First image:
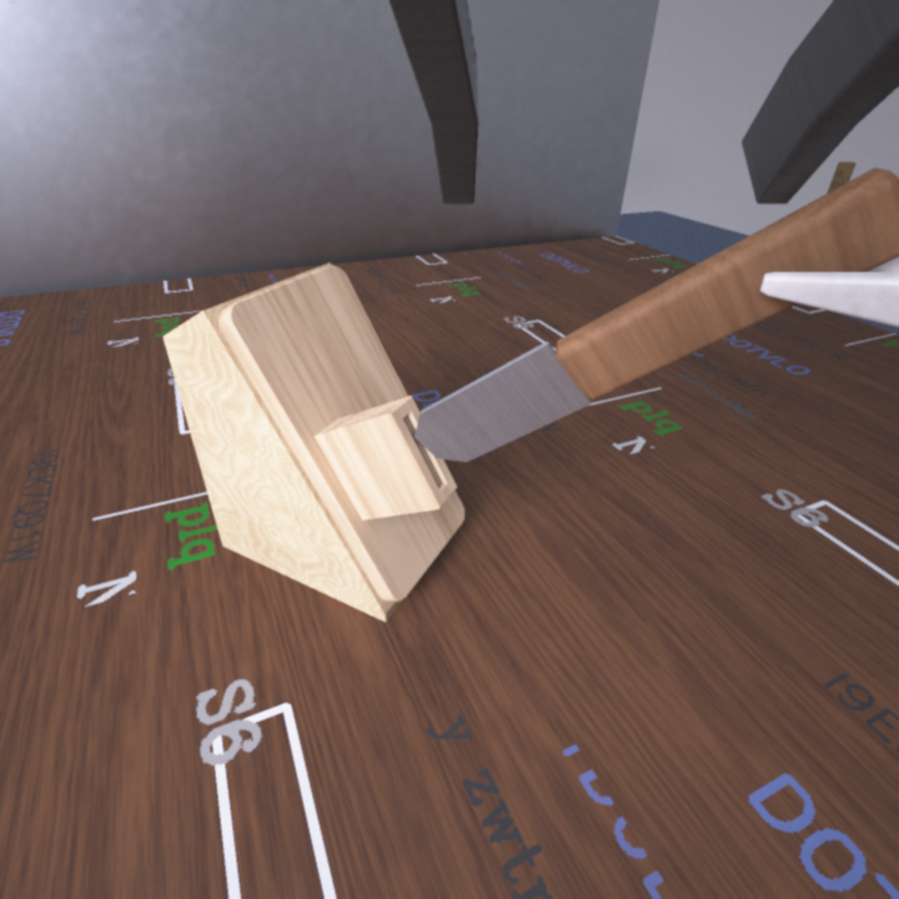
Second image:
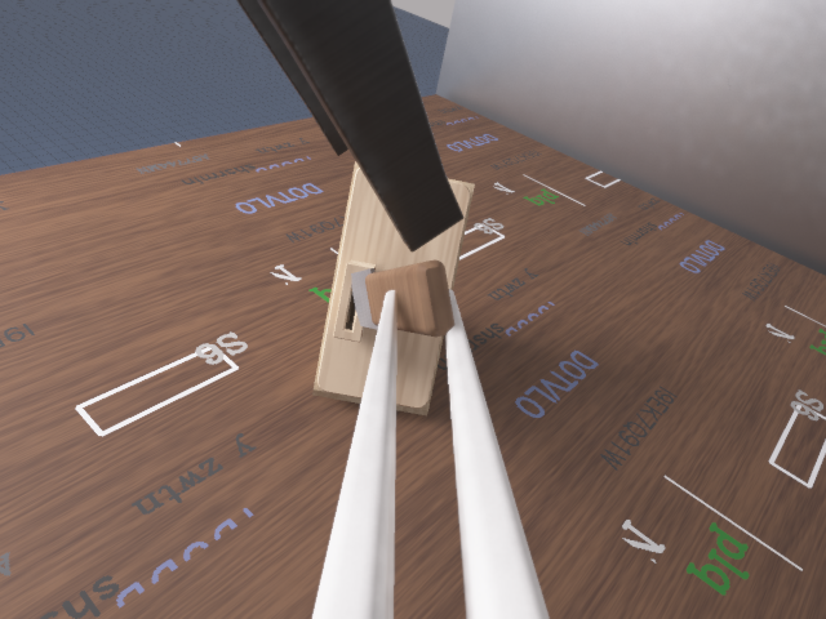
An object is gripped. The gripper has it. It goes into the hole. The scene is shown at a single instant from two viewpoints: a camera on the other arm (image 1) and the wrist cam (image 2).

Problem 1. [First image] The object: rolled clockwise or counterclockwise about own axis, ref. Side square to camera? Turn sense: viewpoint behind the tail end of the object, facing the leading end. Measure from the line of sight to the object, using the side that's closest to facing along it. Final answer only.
Counterclockwise
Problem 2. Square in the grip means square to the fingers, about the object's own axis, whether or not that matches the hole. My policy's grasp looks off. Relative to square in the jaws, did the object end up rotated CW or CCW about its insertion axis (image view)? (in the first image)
CCW
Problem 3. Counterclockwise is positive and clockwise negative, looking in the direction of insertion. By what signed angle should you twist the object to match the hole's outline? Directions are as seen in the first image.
-20.6°
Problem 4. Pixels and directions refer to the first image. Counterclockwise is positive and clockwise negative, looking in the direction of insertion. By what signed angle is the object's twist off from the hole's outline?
+20.6°
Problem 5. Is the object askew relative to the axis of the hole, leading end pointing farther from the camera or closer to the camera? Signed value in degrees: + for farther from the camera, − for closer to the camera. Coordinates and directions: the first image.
-8.0
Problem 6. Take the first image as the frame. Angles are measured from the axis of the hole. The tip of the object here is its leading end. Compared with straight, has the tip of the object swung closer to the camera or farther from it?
closer
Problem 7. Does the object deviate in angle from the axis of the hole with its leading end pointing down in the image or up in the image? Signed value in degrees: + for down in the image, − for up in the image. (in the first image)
11.6
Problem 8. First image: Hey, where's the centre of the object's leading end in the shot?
(425, 446)
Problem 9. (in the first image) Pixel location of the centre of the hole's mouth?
(425, 452)
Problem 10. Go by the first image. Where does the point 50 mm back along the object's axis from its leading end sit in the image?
(558, 379)
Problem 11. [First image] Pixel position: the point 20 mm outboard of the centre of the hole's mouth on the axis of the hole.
(474, 441)
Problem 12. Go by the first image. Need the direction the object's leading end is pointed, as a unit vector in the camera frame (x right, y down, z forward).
[-0.79, 0.39, 0.48]
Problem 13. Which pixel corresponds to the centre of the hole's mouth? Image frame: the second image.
(353, 302)
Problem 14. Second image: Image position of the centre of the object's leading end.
(354, 299)
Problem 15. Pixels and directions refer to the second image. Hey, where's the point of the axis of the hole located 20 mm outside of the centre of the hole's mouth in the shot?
(350, 307)
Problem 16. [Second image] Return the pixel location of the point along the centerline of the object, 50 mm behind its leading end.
(375, 299)
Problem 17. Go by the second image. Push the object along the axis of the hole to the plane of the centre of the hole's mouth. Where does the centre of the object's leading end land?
(354, 299)
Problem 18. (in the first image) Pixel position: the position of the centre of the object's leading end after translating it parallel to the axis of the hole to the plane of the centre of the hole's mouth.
(424, 447)
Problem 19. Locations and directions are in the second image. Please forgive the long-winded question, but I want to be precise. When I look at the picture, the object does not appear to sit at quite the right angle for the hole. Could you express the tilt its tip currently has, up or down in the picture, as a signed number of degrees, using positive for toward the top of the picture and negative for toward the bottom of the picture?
-5.6°
